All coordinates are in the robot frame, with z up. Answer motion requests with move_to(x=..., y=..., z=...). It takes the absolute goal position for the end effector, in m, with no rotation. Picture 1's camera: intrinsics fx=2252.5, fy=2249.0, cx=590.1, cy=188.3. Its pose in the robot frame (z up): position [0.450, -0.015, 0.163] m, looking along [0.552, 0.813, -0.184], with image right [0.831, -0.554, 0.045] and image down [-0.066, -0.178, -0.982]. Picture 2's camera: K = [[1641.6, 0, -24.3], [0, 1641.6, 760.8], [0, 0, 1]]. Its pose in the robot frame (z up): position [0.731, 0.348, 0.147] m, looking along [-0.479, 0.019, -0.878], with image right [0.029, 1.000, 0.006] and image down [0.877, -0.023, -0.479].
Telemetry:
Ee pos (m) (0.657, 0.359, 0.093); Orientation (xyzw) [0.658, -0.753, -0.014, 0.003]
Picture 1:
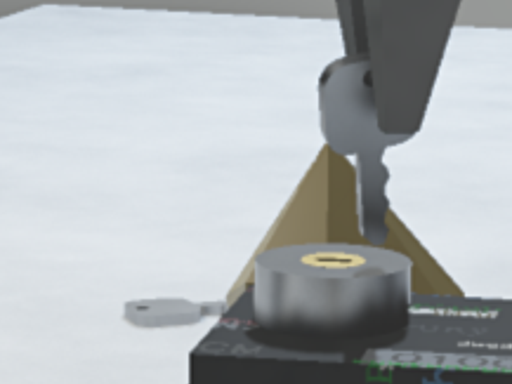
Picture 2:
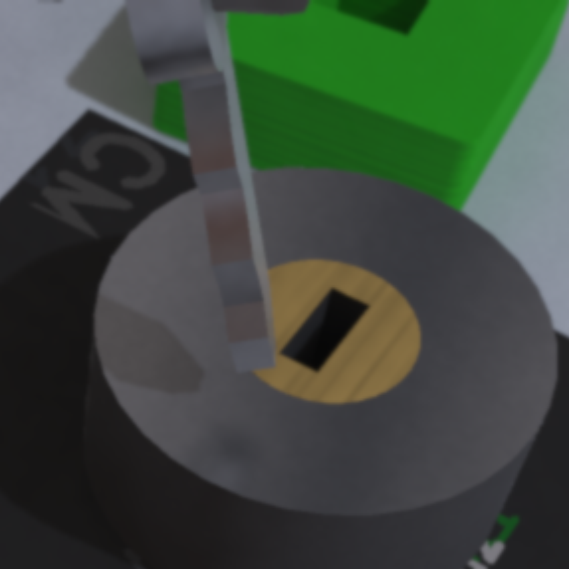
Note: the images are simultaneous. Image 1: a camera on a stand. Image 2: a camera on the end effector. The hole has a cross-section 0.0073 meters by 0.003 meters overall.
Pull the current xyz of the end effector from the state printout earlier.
(0.657, 0.359, 0.093)
